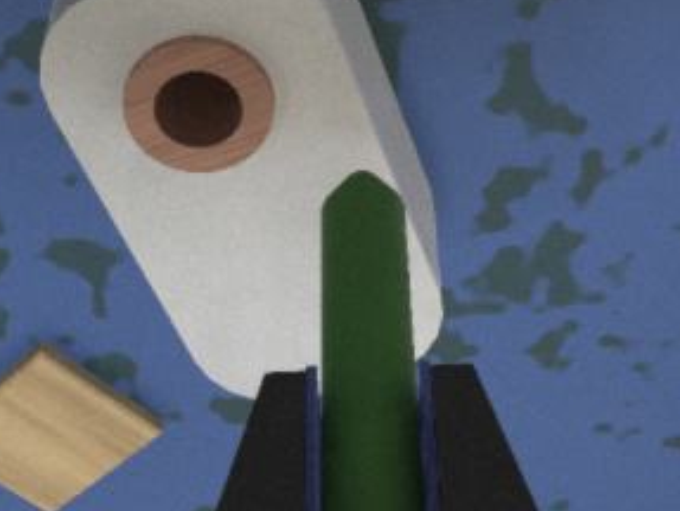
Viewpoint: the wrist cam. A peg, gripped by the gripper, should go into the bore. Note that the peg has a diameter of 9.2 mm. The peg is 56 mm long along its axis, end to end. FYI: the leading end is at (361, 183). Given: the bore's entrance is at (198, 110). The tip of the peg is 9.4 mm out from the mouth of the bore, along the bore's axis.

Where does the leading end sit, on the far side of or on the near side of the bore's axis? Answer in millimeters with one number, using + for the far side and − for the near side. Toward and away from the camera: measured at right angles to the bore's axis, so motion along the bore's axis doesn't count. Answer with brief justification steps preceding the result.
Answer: Leading end at (361, 183), bore at (198, 110)
Gap along the axis ≈ 9.4 mm
Pushed straight in, it lands at (360, 134)
Its miss has a component of 22.5 px to the far side
Scale that way ≈ 7.37 px/mm
Offset = 22.5 / 7.37 = 3.1 mm
So: 3.1

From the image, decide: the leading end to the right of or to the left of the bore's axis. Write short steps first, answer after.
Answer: Leading end at (361, 183), bore at (198, 110)
Gap along the axis ≈ 9.4 mm
Pushed straight in, it lands at (360, 134)
Its miss has a component of 162.8 px right
Scale that way ≈ 8.67 px/mm
Offset = 162.8 / 8.67 = 18.8 mm
So: right

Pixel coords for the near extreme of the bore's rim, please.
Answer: (197, 71)

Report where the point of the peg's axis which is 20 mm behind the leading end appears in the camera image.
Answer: (365, 301)

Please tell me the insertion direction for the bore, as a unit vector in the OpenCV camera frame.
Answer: [0.08, -0.74, 0.67]

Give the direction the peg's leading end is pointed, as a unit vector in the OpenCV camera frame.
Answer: [0.08, -0.74, 0.67]

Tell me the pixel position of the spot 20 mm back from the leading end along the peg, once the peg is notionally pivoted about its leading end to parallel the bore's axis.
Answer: (365, 301)
